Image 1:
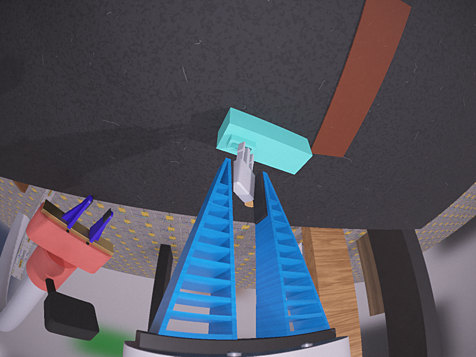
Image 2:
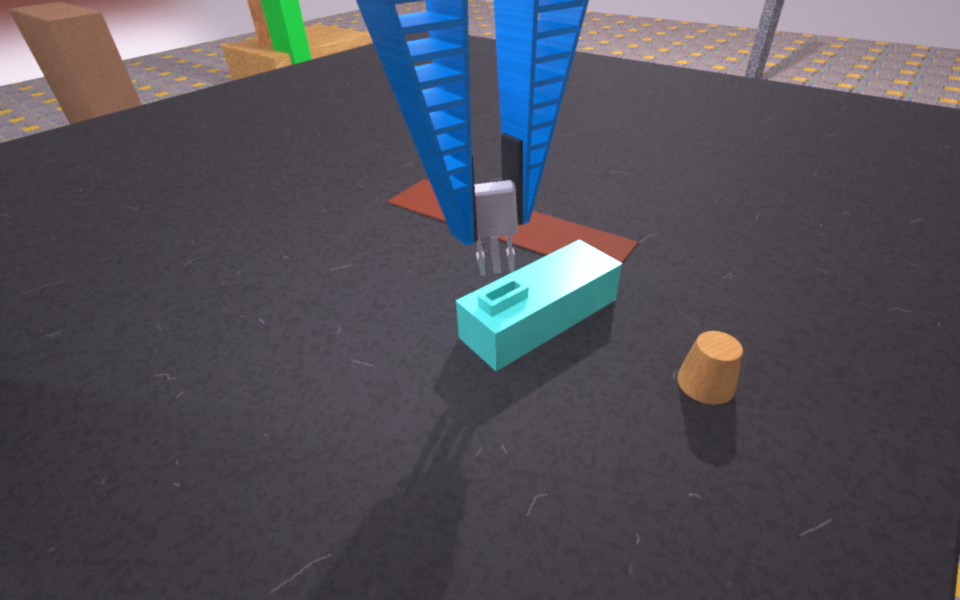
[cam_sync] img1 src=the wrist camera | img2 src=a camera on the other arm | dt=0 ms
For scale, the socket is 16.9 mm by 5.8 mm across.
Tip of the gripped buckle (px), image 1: [246, 149]
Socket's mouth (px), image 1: [241, 147]
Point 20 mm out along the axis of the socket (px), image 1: [241, 166]
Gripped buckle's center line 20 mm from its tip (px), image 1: [244, 168]
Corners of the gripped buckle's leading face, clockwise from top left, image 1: [238, 143], [244, 141], [254, 154], [248, 156]
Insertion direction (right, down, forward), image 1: [0.02, -0.76, 0.65]
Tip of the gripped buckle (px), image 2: [497, 270]
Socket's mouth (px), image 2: [503, 290]
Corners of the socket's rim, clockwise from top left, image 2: [484, 295], [513, 280], [522, 286], [492, 301]
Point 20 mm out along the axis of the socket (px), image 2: [503, 252]
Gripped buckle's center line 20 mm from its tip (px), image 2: [493, 233]
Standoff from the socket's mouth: 7.0 mm
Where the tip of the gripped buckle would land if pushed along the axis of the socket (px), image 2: [497, 282]
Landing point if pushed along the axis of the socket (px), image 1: [246, 143]

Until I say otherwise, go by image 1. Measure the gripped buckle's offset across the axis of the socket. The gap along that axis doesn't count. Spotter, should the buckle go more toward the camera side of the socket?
No

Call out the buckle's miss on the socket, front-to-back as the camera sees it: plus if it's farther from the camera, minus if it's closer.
-4.8 mm

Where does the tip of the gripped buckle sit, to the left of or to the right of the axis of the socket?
Right

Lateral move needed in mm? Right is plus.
-4.0 mm

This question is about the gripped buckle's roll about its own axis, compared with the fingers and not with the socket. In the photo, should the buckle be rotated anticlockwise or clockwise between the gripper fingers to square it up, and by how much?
It should be rotated 31° anticlockwise between the fingers.

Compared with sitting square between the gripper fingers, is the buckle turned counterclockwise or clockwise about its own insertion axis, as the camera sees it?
Clockwise

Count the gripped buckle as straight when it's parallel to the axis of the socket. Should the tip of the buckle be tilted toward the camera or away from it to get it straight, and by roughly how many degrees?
Toward the camera, 2°

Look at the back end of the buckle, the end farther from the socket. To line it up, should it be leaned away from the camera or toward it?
Away

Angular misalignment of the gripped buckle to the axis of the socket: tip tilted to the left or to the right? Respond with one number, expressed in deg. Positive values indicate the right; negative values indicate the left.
+5

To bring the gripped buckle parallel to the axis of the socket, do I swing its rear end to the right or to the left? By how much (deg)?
5 deg right

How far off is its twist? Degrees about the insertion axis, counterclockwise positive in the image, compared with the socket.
-35

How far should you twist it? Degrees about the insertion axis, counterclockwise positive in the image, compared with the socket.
+35

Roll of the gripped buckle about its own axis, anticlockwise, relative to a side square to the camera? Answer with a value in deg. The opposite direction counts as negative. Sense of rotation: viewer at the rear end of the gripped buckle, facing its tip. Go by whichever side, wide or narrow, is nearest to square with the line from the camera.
+34
